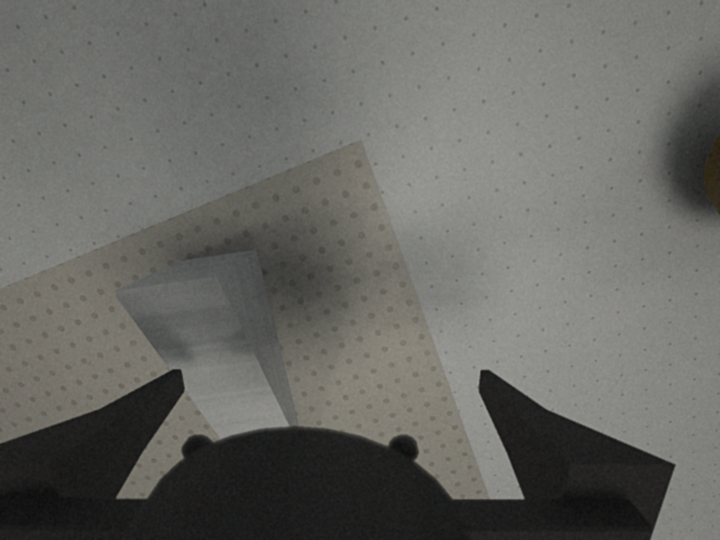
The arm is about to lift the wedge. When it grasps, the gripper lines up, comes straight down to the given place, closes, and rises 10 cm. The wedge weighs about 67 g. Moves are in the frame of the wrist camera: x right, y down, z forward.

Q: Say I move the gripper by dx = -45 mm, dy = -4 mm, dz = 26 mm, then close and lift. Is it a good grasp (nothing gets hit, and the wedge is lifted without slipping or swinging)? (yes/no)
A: yes
